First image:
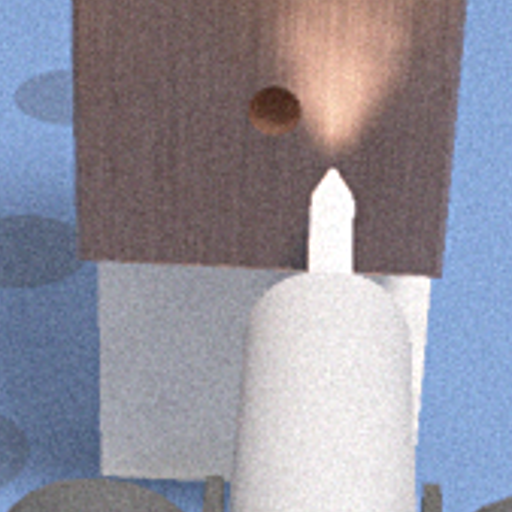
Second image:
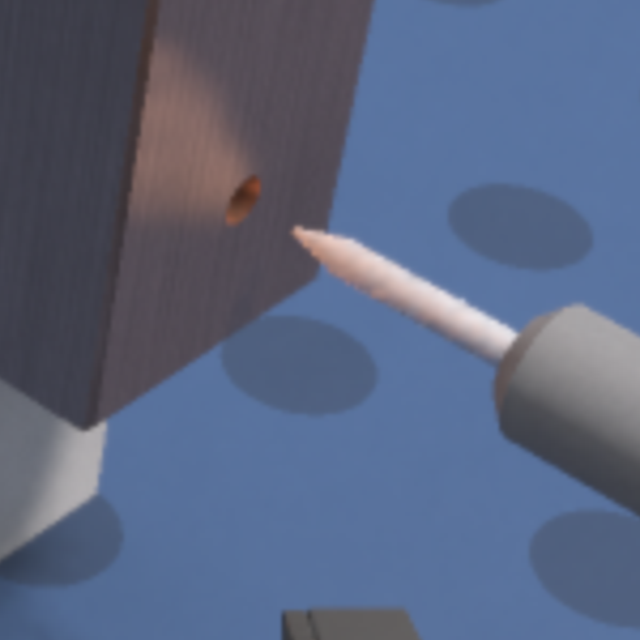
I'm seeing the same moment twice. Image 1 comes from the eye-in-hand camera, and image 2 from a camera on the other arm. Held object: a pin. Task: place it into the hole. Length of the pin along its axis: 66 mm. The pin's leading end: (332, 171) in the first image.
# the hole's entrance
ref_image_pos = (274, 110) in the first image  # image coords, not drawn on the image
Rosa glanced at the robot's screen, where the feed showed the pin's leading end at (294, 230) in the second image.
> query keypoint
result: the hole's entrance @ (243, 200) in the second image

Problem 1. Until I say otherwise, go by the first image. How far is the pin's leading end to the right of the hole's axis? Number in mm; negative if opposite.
5
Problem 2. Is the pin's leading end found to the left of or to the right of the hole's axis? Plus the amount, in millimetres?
5 mm right
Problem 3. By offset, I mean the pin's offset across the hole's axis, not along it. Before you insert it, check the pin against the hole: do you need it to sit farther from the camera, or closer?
Closer
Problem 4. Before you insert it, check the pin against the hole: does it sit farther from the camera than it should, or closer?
Farther
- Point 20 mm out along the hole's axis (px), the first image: (263, 250)
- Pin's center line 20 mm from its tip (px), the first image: (328, 318)
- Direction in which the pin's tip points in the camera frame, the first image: [0.03, -0.54, 0.84]
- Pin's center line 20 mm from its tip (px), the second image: (512, 354)
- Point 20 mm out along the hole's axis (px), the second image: (463, 325)
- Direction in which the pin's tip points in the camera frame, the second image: [-0.72, -0.45, 0.52]
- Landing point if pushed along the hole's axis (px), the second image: (272, 218)
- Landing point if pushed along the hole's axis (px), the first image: (333, 158)
